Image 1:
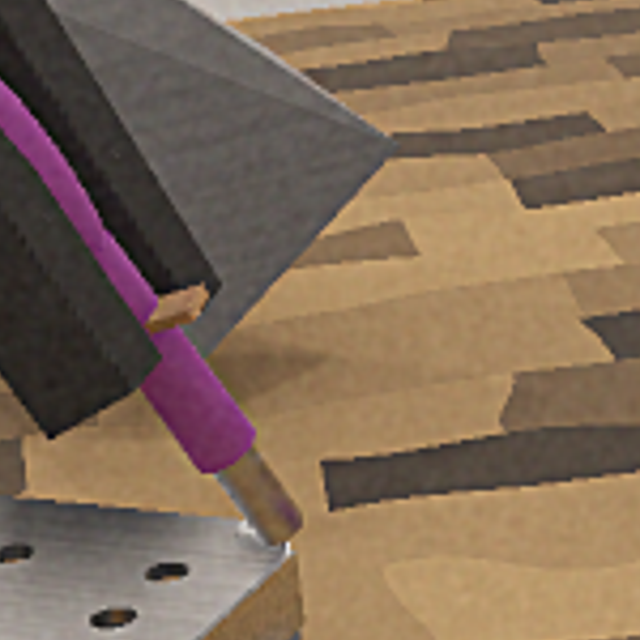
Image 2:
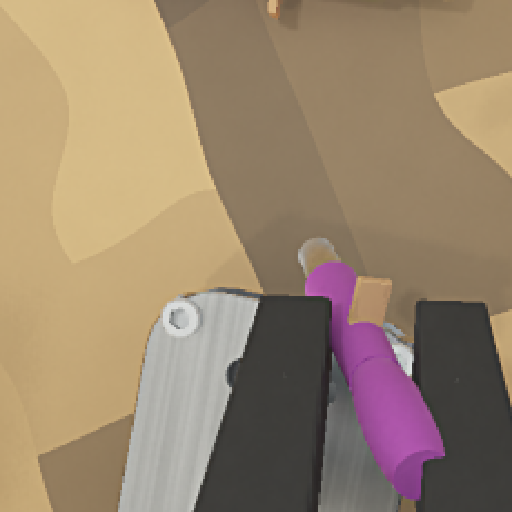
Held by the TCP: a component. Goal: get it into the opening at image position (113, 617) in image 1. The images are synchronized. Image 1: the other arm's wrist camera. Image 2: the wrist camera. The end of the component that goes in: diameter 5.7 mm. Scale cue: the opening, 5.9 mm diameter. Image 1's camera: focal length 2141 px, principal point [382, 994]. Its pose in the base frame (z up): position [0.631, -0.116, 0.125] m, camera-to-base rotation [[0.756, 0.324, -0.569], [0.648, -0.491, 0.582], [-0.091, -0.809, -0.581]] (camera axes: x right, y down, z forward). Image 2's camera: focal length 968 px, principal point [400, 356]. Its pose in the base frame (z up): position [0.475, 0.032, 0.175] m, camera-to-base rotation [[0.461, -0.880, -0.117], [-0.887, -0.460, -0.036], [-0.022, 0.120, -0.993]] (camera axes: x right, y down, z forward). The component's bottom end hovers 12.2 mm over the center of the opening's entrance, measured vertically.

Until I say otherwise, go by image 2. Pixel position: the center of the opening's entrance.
[319, 391]
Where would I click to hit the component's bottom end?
[316, 254]
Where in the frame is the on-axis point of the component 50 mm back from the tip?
[399, 427]
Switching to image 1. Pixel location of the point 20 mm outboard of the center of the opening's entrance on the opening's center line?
[85, 459]
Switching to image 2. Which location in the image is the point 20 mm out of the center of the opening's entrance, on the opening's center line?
[305, 412]
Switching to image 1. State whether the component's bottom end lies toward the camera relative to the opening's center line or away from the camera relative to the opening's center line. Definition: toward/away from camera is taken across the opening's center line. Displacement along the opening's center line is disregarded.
toward
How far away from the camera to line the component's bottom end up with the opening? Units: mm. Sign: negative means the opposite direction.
9.3
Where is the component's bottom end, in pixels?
[283, 529]
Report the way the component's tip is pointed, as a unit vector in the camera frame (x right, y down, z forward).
[0.49, 0.58, 0.65]
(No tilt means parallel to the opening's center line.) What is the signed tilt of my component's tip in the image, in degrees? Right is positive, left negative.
26°
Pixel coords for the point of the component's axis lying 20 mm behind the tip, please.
[186, 395]
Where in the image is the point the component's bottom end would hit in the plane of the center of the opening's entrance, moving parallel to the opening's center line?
[295, 626]
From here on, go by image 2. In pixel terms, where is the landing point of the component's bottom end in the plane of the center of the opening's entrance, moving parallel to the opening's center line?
[324, 253]
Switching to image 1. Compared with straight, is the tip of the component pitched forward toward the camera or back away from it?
The tip is pitched back away from the camera.
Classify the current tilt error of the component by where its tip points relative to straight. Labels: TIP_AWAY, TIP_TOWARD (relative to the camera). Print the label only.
TIP_AWAY
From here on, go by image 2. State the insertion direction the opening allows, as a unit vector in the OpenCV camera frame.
[0.02, -0.12, 0.99]
